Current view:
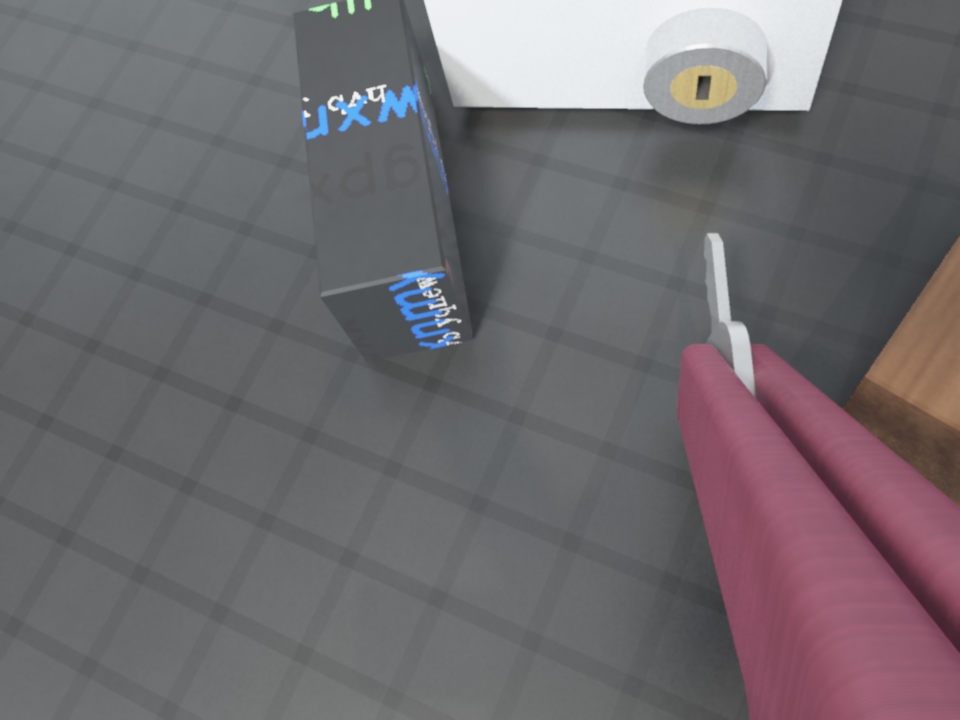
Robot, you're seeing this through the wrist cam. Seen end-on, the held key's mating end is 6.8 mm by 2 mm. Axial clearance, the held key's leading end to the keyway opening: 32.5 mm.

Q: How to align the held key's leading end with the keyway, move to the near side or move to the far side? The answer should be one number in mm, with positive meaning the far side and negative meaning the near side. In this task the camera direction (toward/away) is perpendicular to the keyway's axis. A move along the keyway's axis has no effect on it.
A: -1.8
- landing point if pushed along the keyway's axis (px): (717, 93)
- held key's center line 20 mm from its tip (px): (721, 336)
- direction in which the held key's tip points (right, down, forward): [0.00, -0.94, 0.34]
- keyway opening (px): (703, 87)
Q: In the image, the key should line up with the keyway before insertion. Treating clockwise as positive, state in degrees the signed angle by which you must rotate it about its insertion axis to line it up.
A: -9°
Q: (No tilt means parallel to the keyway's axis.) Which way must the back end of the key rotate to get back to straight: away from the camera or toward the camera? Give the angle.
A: Toward the camera, 3°
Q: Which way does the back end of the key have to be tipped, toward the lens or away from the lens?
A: Toward the lens
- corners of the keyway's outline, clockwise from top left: (698, 75), (711, 75), (708, 100), (695, 99)
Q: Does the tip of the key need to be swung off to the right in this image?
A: Yes.
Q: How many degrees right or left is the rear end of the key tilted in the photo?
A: 7° right.
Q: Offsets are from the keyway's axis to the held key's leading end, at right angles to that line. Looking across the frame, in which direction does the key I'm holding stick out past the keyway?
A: To the right.
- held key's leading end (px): (711, 236)
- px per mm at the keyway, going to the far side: 3.3
